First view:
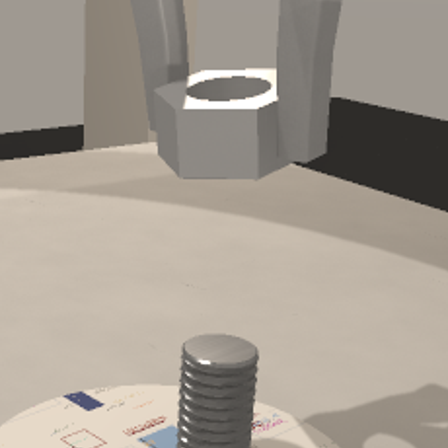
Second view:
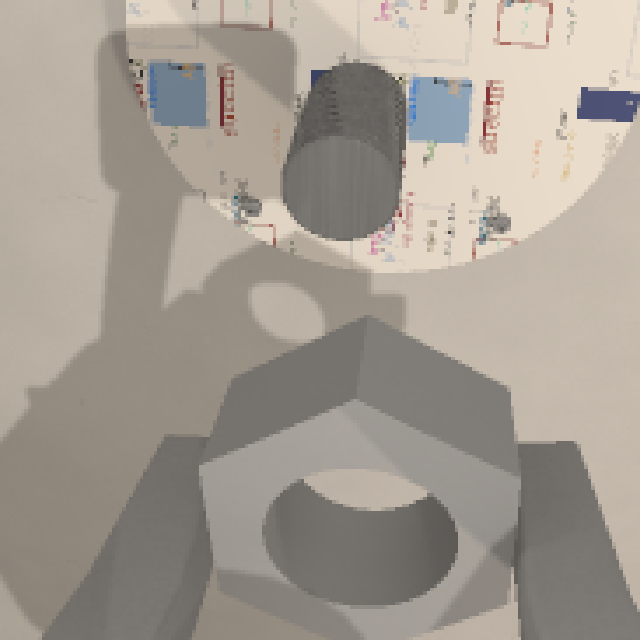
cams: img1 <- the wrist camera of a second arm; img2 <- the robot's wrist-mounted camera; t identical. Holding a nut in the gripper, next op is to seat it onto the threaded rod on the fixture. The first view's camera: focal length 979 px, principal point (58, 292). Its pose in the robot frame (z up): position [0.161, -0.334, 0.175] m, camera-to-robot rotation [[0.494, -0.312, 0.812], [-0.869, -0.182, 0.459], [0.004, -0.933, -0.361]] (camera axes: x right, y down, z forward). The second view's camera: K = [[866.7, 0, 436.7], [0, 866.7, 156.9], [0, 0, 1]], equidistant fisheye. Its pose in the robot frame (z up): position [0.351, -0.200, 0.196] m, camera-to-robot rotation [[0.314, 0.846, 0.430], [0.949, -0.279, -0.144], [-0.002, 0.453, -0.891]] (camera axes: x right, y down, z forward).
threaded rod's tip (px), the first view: (220, 348)
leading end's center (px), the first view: (230, 155)
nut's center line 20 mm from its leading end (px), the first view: (228, 89)
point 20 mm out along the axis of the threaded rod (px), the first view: (224, 286)
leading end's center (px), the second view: (370, 447)
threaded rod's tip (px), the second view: (339, 192)
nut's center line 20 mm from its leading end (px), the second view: (360, 540)
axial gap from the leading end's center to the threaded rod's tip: 56 mm
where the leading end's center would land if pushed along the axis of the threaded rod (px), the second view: (388, 239)
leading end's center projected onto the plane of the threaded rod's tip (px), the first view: (218, 329)
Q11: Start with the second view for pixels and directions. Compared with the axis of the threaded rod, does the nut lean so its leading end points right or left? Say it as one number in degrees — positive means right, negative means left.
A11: 1
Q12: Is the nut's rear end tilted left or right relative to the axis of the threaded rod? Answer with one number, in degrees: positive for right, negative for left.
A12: -1
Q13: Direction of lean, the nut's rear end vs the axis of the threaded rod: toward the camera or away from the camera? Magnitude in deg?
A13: toward, 9°
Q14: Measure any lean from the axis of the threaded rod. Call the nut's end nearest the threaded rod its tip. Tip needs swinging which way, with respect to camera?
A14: Toward the camera.
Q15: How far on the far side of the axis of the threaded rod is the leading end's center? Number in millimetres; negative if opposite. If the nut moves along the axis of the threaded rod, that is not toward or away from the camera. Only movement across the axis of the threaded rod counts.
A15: 9
